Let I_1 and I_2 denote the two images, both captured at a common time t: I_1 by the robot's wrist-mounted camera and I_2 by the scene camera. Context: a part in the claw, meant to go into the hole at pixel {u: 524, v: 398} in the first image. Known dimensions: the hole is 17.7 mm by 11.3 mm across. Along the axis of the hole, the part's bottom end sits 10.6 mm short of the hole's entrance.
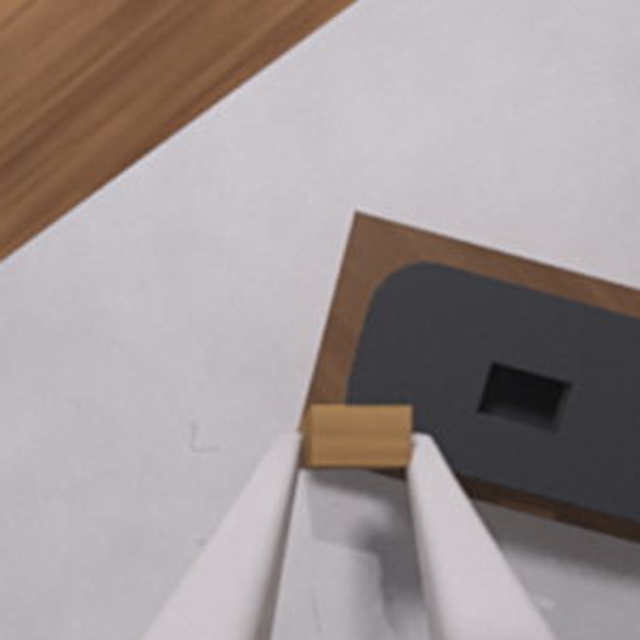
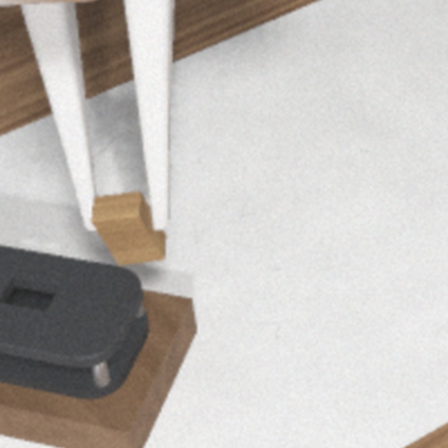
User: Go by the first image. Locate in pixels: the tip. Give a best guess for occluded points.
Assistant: (338, 446)

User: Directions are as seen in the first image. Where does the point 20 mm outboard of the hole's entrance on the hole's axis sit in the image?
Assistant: (553, 410)

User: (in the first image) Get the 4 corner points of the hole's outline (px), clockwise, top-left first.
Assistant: (491, 360), (573, 383), (556, 435), (475, 413)

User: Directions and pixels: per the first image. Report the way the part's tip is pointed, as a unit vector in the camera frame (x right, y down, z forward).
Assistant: [-0.15, 0.10, 0.98]

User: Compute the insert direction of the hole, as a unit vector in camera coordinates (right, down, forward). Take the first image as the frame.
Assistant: [0.01, -0.14, 0.99]

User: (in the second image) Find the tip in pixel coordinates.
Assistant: (143, 250)

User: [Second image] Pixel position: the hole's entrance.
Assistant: (28, 294)

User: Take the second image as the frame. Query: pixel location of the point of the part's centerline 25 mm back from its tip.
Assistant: (118, 210)

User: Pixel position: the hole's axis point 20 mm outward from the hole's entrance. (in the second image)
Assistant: (17, 251)

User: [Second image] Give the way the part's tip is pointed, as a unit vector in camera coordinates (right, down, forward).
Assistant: [0.24, 0.58, 0.78]

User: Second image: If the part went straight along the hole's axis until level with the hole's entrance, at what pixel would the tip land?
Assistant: (147, 273)

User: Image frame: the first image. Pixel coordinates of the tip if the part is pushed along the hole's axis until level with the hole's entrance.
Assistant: (339, 436)

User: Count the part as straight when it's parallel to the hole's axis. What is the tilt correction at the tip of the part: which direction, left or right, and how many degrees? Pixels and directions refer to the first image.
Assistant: Right, 9°

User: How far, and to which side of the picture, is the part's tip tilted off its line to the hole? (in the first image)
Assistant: 9° to the left

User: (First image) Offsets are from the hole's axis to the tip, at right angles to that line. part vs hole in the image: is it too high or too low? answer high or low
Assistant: low

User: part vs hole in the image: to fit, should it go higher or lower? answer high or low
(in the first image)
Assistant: high

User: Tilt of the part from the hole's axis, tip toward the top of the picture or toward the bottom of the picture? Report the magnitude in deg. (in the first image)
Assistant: down, 14°

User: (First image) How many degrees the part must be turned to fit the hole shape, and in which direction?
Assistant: 14° clockwise

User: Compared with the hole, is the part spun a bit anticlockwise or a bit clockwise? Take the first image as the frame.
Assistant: anticlockwise

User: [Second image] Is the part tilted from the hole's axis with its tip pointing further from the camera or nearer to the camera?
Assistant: further
